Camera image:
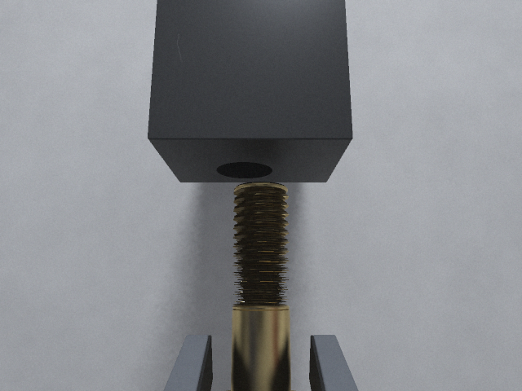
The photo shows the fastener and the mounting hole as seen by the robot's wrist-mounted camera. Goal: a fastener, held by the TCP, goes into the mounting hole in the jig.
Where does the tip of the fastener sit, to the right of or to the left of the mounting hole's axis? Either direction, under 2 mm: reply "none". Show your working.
Tip at (261, 188), mounting hole at (244, 170)
Gap along the axis ≈ 6.9 mm
Pushed straight in, it lands at (261, 169)
Its miss has a component of 16.4 px right
Scale that way ≈ 2.75 px/mm
Offset = 16.4 / 2.75 = 6.0 mm
=> Right

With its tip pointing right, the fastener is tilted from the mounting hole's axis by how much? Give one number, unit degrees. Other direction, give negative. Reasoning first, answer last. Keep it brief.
Tip at (261, 188)
50 mm back along its center line: (261, 335)
If it were straight, that would be at (261, 335)
The difference has a component of 0.0 px left
At about 3.03 px/mm, that's 0.0 / 3.03 = 0.0 mm
Its tail end leans asin(0.0 / 50) = 0° that way
=> 0
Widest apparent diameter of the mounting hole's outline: 56 px
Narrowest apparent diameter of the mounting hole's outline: 16 px
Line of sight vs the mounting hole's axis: 73 deg
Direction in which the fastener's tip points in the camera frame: [0.00, -0.97, 0.23]
